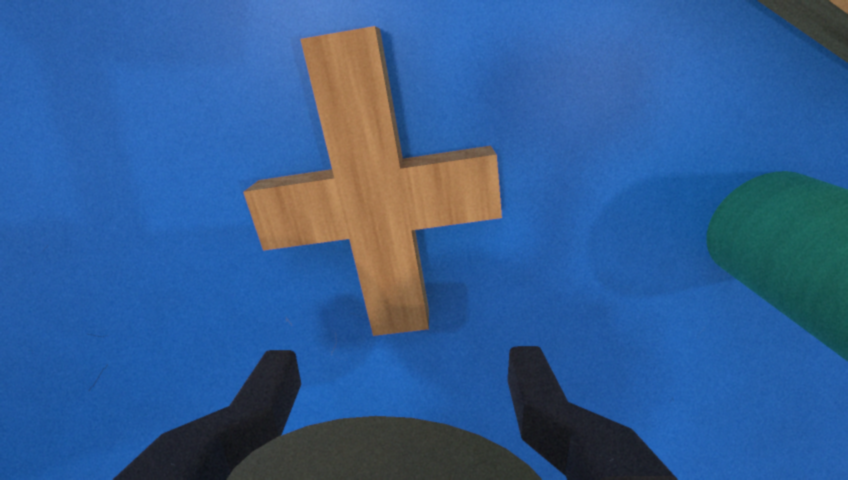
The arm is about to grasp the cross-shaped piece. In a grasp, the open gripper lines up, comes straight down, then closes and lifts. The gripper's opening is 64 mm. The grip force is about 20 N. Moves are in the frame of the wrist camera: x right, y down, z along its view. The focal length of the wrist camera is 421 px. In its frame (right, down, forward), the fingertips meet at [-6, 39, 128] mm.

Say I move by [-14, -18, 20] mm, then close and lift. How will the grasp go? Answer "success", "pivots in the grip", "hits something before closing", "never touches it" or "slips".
never touches it
